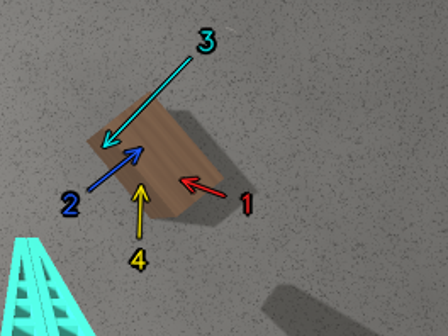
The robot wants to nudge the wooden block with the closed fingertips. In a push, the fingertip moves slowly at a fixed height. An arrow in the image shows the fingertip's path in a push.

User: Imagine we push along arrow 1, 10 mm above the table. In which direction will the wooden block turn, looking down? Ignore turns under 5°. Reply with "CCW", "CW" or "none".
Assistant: none
